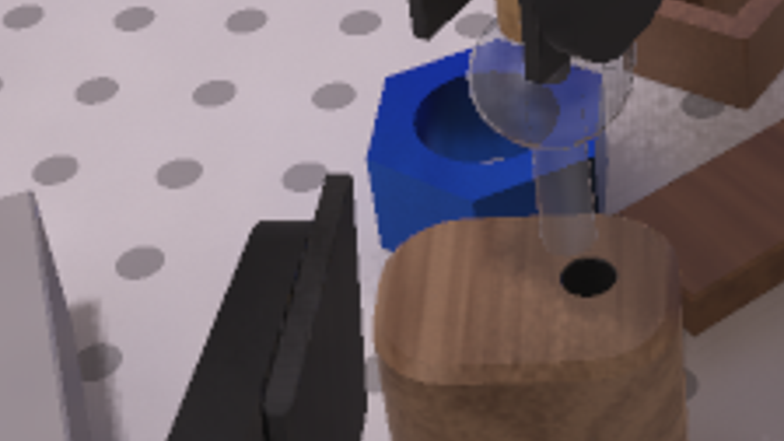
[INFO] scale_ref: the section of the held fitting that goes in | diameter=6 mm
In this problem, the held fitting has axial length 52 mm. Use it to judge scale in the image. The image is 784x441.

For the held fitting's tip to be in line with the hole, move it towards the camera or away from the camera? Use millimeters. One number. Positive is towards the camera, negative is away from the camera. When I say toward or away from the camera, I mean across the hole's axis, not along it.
-5.3
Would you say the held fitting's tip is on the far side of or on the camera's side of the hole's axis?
Camera's side
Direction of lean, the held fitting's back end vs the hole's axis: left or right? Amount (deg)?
Left, 1 degree
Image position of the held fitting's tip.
(569, 239)
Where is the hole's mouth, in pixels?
(588, 276)
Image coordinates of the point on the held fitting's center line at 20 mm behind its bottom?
(552, 90)
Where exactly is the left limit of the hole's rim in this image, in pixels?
(561, 279)
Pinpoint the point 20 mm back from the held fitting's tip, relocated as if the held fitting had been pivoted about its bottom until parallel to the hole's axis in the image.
(555, 96)
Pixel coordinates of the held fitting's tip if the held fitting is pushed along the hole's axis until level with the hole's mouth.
(576, 310)
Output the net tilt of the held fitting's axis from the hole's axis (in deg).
3 degrees
